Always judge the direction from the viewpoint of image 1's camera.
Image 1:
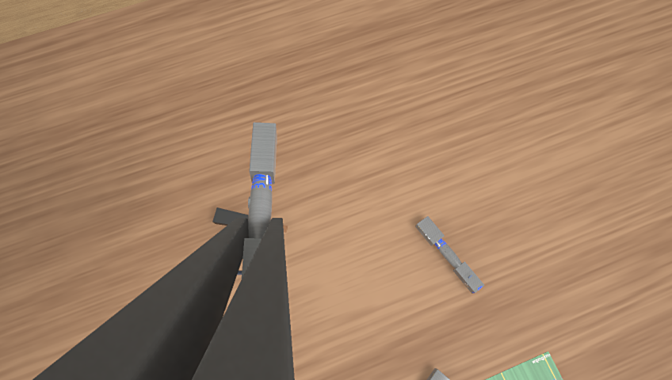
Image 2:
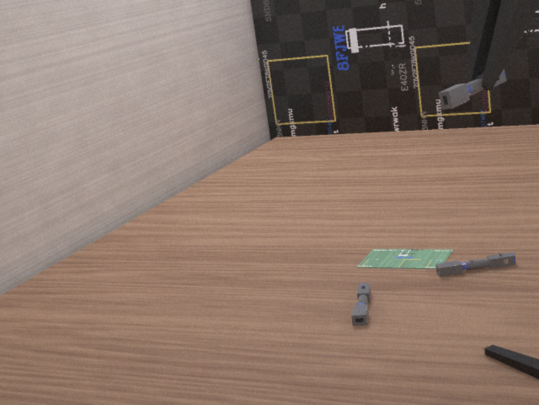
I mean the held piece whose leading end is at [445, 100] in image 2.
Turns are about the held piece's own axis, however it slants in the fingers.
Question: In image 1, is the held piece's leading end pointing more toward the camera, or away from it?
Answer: Away
